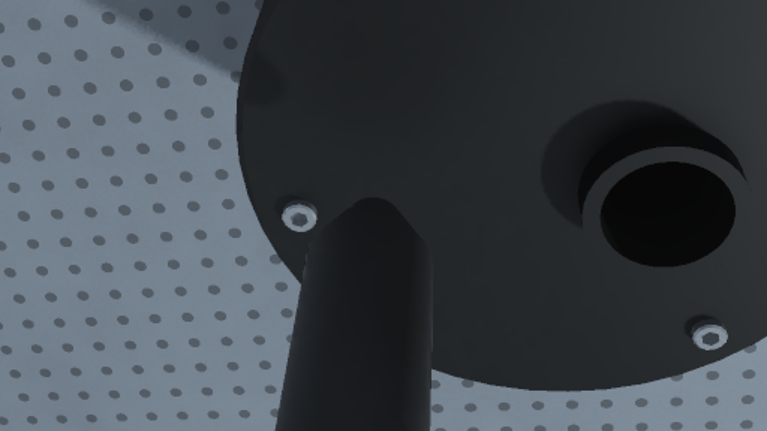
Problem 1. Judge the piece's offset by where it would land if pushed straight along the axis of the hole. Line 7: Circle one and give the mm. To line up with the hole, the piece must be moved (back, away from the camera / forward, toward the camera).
Back, away from the camera, 11.2 mm

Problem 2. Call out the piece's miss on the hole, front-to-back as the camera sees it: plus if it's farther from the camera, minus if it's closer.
-11.2 mm

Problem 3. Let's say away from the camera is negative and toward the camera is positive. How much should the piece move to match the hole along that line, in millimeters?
-11.2 mm

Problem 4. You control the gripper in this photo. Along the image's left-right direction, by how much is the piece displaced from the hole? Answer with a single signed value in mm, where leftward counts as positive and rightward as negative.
+41.2 mm

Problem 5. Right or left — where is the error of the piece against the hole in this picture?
Left

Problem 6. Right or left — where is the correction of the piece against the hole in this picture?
Right
